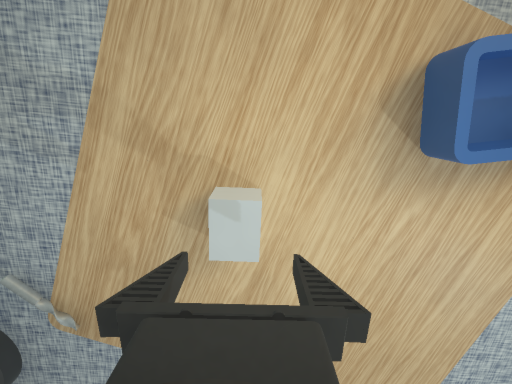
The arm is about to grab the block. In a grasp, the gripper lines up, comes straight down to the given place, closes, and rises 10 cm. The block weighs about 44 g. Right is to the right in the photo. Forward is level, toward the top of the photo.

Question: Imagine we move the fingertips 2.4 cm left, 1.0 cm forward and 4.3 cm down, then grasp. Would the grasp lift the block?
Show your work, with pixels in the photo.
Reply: Open fingertips: (169, 216) and (252, 218)
Their height above the table: 1.4 cm
Way in: a finger hits the block at (251, 236).
Answer: No

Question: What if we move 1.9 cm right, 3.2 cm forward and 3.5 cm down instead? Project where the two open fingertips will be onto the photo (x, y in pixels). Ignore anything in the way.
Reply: (225, 190) and (315, 193)

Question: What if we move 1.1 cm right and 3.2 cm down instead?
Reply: (216, 235) and (302, 237)
